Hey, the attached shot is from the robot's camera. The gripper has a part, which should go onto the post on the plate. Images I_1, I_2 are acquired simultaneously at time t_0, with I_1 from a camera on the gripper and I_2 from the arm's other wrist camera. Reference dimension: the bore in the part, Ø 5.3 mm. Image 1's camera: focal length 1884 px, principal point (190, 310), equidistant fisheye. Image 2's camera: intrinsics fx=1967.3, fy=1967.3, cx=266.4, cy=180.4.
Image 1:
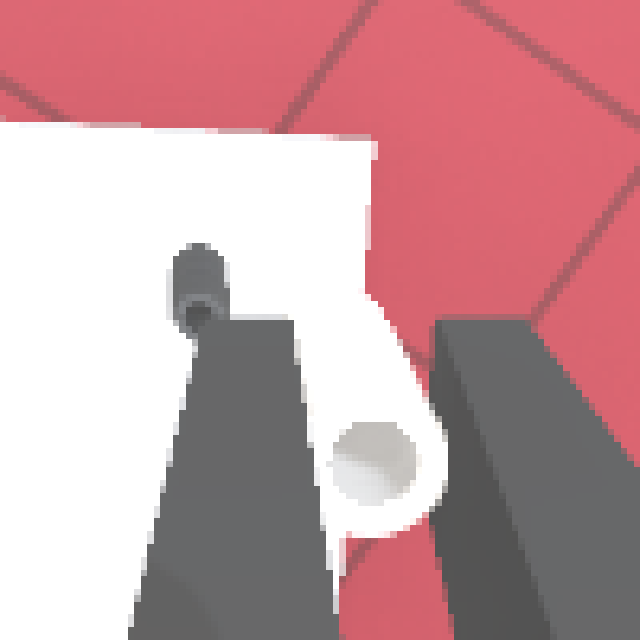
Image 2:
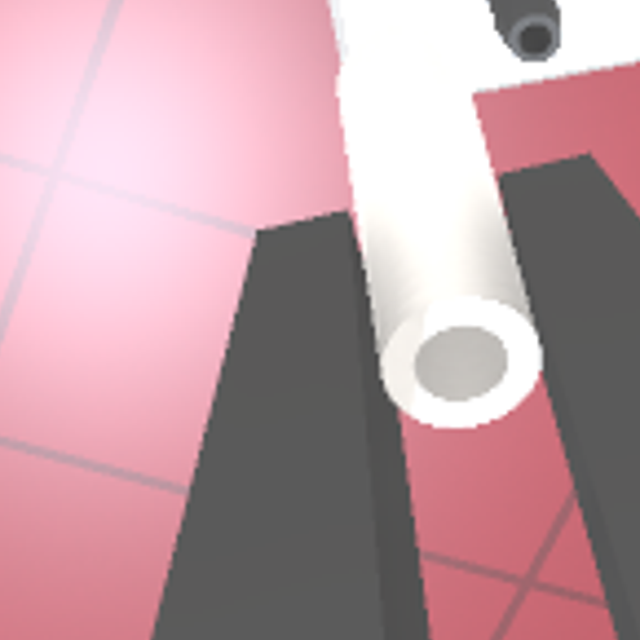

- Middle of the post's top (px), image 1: (199, 317)
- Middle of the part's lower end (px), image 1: (331, 343)
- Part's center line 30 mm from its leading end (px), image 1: (368, 450)
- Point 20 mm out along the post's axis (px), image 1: (199, 392)
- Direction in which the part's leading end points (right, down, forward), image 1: [0.00, -0.19, 0.98]
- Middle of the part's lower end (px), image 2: (400, 80)
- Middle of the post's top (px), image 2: (535, 39)
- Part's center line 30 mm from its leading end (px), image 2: (455, 334)
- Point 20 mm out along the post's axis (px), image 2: (585, 173)
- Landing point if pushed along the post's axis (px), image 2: (396, 58)
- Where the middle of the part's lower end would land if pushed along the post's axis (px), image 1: (328, 331)
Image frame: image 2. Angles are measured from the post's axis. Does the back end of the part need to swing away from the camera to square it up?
No
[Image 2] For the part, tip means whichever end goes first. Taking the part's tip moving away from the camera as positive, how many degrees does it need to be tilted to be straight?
2.9°
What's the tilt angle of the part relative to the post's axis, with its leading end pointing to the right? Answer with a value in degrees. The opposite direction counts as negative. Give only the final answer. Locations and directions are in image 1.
-0.2
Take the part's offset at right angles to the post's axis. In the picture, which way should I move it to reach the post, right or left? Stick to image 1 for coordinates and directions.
left
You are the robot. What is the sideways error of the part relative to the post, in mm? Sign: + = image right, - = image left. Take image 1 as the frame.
+9.9 mm
